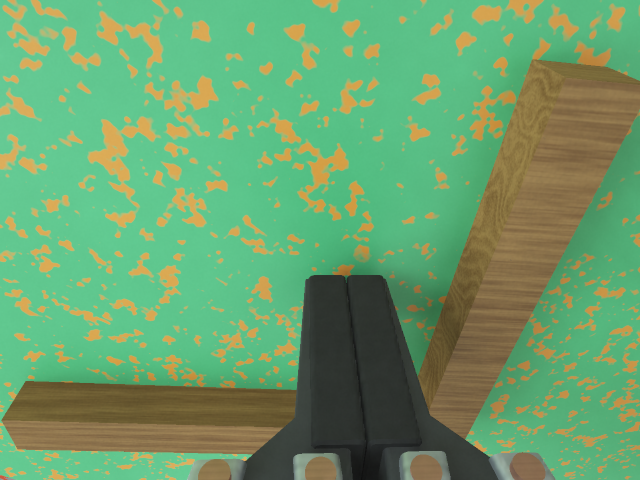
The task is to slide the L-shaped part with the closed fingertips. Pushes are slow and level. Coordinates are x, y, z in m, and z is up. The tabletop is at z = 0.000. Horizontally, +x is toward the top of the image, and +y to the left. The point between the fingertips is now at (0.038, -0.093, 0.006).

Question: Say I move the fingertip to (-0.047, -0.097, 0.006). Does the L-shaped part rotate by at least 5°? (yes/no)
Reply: no
